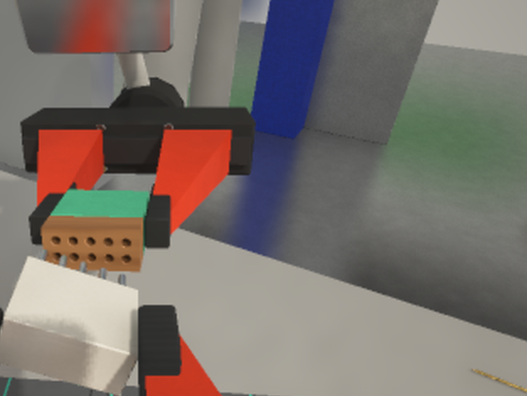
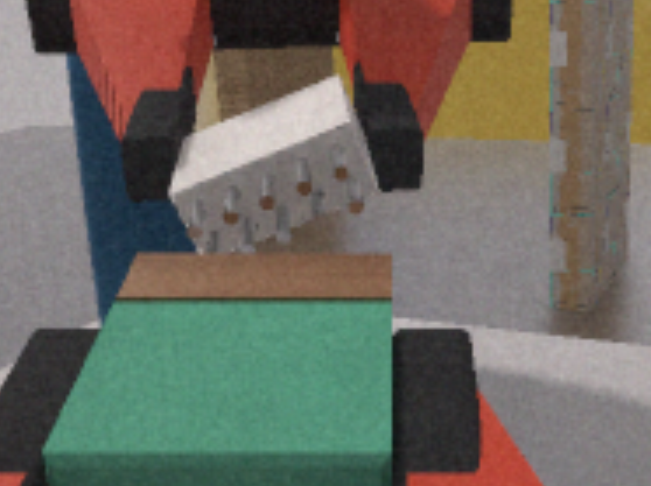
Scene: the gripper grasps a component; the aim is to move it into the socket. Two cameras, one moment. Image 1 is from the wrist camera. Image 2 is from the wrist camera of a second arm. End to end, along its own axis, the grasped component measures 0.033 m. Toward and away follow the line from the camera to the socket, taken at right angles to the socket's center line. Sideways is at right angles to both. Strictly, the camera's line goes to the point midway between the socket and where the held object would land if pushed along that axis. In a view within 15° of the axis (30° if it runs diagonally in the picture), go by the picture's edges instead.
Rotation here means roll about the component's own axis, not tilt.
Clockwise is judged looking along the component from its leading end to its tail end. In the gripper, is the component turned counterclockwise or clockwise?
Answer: counterclockwise
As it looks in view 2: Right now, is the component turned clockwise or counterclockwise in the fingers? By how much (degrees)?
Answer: 21 deg counterclockwise
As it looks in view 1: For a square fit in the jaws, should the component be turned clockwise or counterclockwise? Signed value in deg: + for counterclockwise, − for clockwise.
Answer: 21
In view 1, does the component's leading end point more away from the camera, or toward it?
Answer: away
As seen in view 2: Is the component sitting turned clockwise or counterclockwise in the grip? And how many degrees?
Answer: 21 deg counterclockwise
